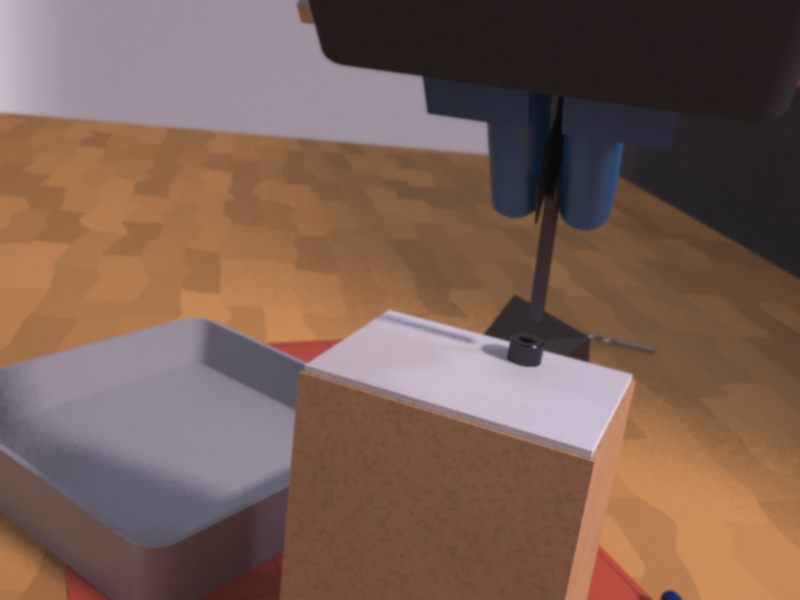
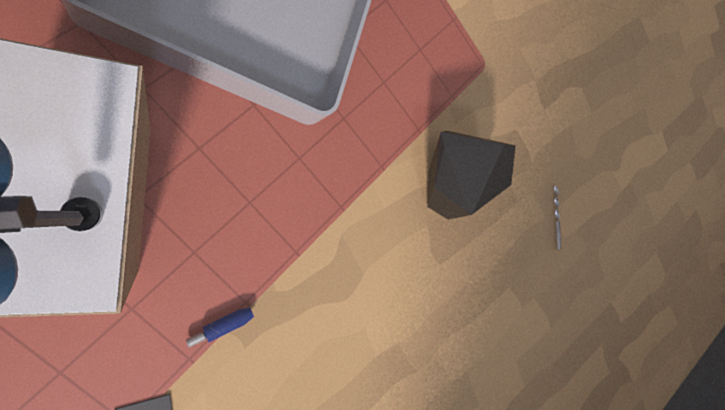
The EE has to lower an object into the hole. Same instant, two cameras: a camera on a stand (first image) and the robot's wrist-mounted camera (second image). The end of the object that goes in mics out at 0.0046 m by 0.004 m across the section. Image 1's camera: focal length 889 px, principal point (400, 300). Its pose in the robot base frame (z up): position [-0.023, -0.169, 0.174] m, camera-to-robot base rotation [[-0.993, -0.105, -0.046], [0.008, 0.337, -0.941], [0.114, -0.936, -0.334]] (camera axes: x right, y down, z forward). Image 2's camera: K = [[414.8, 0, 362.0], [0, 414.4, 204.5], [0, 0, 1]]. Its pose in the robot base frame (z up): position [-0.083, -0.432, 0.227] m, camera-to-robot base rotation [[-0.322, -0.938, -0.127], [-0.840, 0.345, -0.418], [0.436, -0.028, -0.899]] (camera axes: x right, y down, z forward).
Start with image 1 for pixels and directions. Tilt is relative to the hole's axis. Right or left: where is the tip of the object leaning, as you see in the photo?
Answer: right
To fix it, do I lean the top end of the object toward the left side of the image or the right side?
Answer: Right side
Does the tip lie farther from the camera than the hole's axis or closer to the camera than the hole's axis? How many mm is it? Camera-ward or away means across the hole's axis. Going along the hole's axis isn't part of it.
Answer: closer, 0.3 mm
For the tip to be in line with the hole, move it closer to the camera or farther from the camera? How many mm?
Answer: farther, 0.3 mm
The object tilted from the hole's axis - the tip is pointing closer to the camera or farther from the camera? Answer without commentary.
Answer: farther
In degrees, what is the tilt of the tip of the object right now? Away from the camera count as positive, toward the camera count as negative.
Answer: +14°
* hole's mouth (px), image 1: (527, 339)
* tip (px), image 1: (535, 317)
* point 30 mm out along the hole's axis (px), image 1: (544, 242)
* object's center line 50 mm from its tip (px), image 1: (558, 159)
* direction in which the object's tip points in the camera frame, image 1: [-0.03, 0.84, 0.55]
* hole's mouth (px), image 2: (80, 214)
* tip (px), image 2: (75, 218)
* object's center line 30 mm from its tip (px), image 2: (7, 219)
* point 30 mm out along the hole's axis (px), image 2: (57, 213)
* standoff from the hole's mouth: 7.4 mm
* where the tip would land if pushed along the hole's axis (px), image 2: (79, 218)
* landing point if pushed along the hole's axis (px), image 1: (531, 340)
